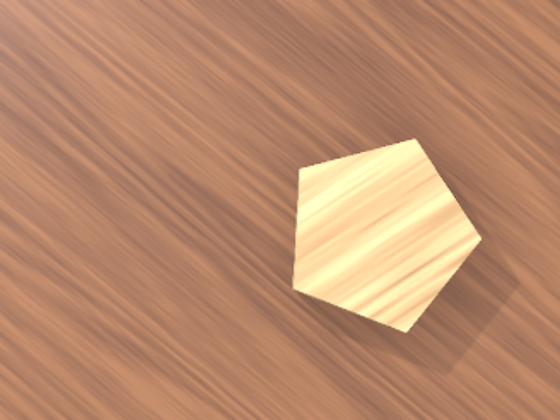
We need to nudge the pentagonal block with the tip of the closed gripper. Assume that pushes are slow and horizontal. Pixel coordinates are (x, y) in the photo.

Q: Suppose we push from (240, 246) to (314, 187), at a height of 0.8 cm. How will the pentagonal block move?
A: It slides, and turns clockwise by about 25° (seen from above).
